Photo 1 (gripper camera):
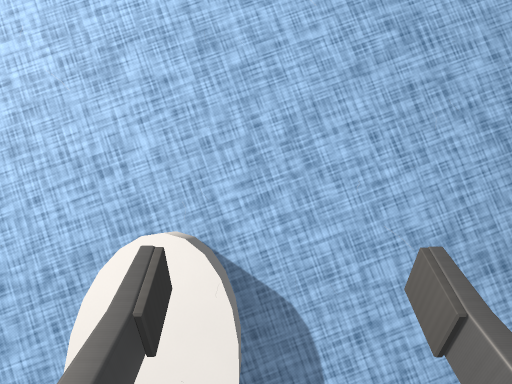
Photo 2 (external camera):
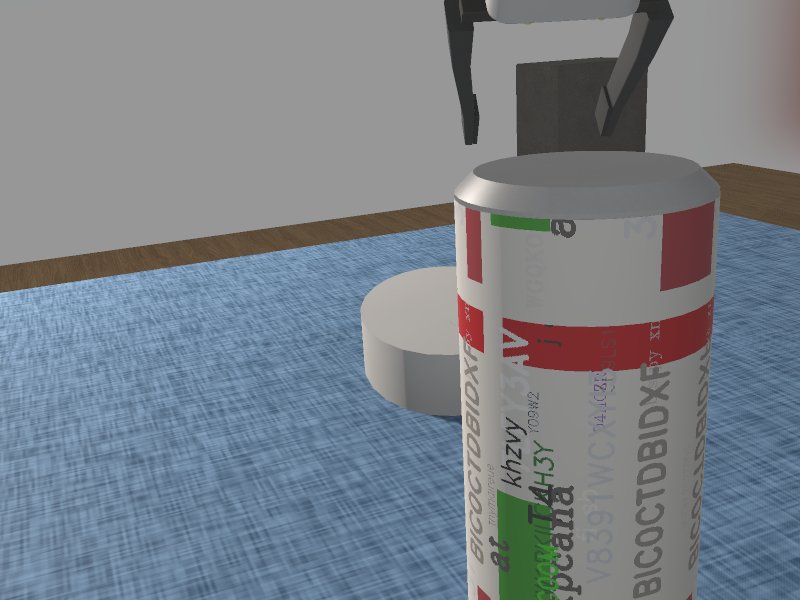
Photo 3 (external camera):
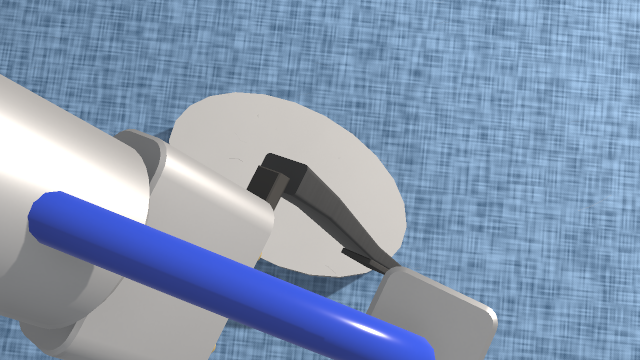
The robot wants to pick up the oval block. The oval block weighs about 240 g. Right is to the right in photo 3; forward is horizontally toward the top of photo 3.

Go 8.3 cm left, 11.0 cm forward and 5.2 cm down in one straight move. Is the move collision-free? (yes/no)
yes
